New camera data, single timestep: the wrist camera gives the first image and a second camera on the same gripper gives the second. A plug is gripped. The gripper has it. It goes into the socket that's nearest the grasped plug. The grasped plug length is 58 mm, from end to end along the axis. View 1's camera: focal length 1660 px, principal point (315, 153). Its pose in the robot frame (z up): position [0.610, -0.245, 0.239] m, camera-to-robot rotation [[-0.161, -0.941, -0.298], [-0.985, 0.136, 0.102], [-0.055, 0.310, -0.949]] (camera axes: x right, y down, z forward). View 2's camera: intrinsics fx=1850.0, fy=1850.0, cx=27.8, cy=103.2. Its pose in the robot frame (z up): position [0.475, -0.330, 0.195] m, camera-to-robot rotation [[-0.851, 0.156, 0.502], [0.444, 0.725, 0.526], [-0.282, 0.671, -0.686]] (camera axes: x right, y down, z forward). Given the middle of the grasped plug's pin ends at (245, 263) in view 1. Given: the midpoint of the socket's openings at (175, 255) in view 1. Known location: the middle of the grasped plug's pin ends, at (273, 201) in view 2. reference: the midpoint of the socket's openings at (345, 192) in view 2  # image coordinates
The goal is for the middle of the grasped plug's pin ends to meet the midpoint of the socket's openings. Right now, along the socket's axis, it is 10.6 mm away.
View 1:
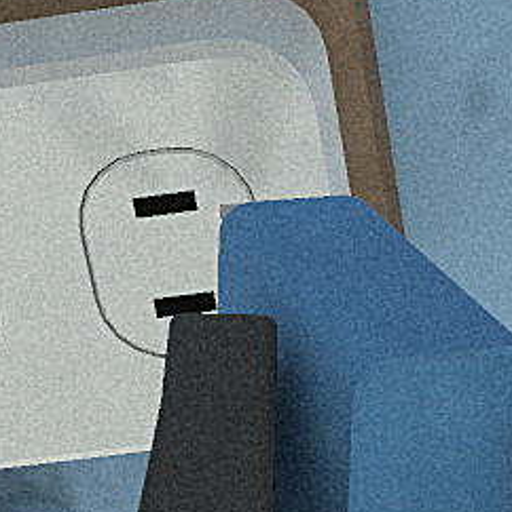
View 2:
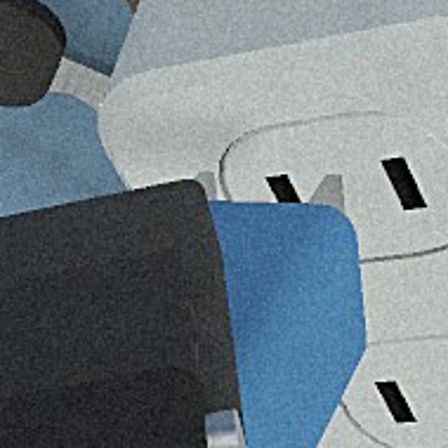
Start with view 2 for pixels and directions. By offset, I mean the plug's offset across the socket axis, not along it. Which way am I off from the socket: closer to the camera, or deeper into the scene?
Closer to the camera.
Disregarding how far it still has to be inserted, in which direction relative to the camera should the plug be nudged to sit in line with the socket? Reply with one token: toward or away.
away
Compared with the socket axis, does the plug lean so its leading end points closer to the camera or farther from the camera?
Farther
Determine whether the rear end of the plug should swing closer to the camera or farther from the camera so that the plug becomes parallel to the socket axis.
Farther
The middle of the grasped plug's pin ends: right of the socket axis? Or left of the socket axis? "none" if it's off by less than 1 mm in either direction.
Left
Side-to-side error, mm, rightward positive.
-6.6 mm
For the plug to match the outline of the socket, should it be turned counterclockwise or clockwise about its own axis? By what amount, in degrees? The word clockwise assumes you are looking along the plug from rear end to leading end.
Counterclockwise, 11°
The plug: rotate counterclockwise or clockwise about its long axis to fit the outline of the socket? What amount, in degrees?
Counterclockwise, 11°
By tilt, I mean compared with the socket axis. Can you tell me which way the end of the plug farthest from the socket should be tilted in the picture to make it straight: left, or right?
Right
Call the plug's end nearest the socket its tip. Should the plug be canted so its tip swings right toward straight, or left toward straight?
Left
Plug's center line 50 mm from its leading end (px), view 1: (411, 466)
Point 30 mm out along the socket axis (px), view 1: (134, 365)
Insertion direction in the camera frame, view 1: [0.06, -0.31, 0.95]
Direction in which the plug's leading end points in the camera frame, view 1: [-0.31, -0.27, 0.91]
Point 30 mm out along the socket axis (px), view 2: (291, 421)
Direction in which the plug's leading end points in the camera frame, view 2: [0.39, -0.36, 0.85]
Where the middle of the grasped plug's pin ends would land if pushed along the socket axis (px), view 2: (293, 127)
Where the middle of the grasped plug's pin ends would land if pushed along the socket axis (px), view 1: (254, 229)
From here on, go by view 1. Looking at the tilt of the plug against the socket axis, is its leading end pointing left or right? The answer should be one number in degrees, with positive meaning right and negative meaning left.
-20
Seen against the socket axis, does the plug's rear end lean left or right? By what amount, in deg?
Right, 20°
